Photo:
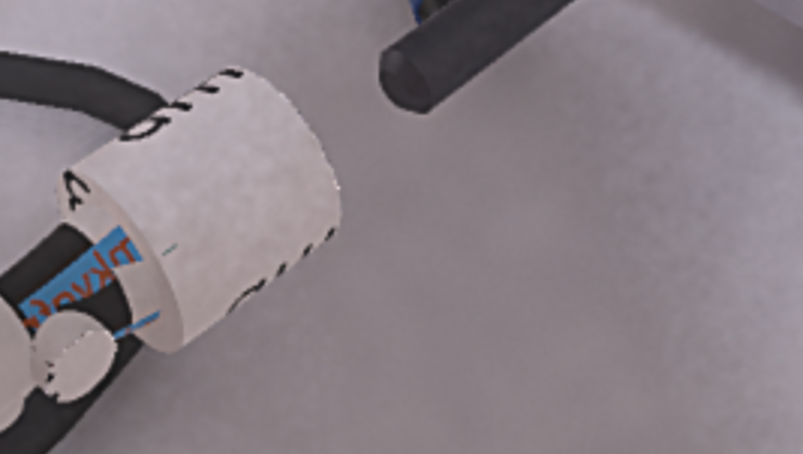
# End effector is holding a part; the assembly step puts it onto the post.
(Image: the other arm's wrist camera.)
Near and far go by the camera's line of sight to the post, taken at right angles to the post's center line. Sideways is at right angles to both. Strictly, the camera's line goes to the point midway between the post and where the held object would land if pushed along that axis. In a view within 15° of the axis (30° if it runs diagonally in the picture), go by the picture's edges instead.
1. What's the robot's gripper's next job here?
Move the part 1.9 mm toward the bottom of the picture and 5.5 mm to the near side. Then push it straight on.
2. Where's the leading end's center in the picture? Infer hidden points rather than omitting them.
[277, 152]
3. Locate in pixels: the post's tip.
[394, 89]
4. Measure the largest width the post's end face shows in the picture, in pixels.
47 px
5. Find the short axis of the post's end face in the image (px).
21 px
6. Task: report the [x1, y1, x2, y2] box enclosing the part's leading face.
[215, 66, 343, 238]
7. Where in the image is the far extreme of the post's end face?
[386, 96]
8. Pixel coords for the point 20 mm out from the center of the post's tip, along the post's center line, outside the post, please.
[238, 206]
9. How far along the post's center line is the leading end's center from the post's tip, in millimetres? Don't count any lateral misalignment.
11.6 mm
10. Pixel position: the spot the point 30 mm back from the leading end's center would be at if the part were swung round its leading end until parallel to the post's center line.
[19, 342]
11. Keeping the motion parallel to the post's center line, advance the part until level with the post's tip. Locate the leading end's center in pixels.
[364, 88]
